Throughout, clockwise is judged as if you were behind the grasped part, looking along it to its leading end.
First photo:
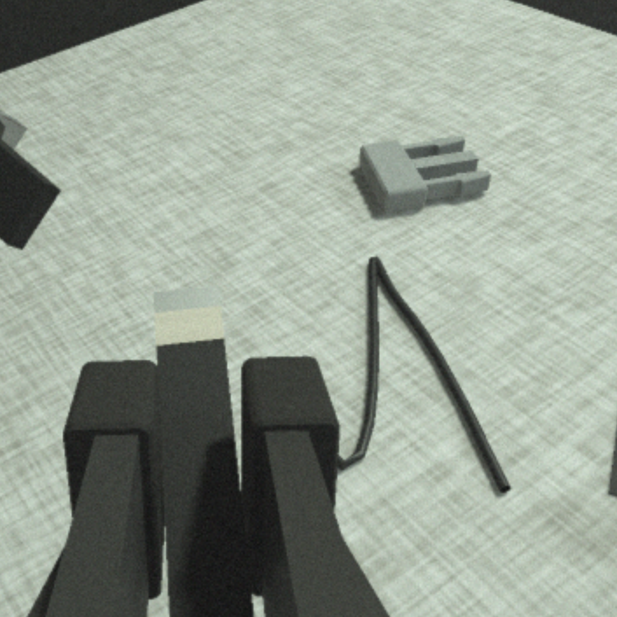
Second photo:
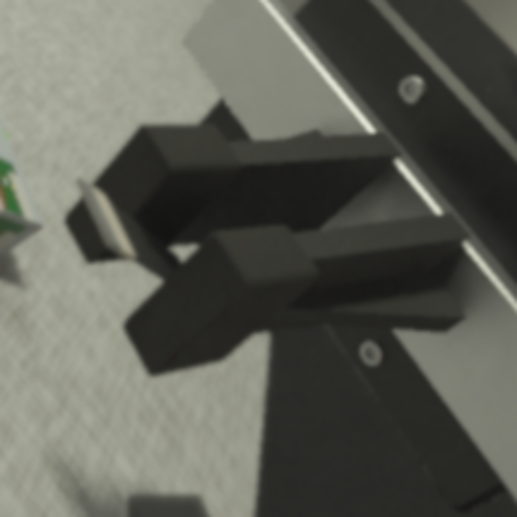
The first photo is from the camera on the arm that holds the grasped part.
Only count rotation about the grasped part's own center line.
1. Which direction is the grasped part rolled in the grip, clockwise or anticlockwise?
anticlockwise
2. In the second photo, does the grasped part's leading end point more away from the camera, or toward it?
toward
